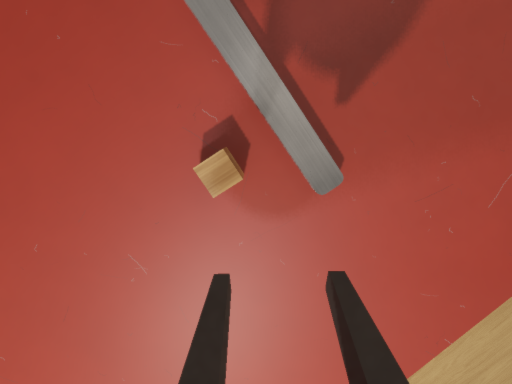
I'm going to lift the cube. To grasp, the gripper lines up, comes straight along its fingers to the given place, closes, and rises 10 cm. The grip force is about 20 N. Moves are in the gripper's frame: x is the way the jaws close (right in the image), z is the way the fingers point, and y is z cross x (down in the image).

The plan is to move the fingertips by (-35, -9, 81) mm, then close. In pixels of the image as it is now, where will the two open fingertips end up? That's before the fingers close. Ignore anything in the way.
(186, 179) and (250, 178)

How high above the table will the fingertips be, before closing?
26 mm

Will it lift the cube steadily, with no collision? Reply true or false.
false
